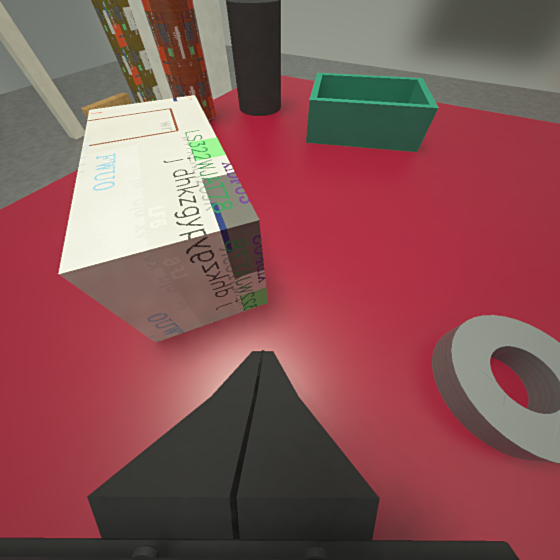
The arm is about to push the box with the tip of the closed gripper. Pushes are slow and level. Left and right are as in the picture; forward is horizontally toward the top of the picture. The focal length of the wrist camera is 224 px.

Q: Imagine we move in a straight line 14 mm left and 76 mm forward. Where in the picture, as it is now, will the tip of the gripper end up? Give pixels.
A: (248, 256)

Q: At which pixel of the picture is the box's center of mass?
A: (177, 204)

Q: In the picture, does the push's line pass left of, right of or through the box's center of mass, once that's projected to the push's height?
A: Right of it

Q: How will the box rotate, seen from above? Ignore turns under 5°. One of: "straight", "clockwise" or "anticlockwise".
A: anticlockwise
